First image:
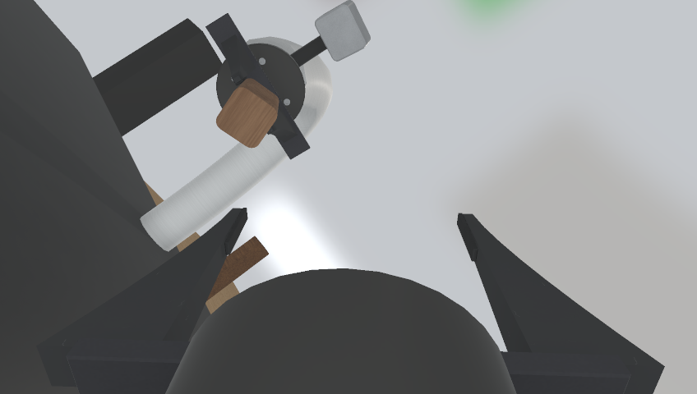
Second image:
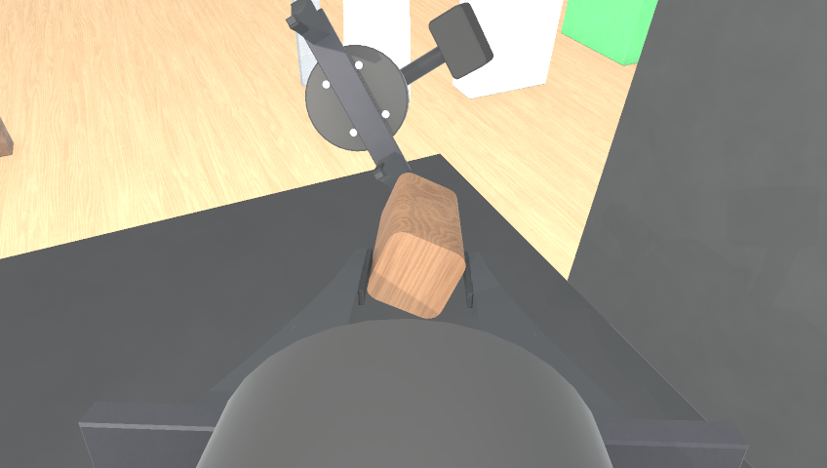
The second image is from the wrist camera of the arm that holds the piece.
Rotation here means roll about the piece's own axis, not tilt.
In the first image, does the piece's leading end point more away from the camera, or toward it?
toward
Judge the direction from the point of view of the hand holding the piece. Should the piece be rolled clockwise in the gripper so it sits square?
no
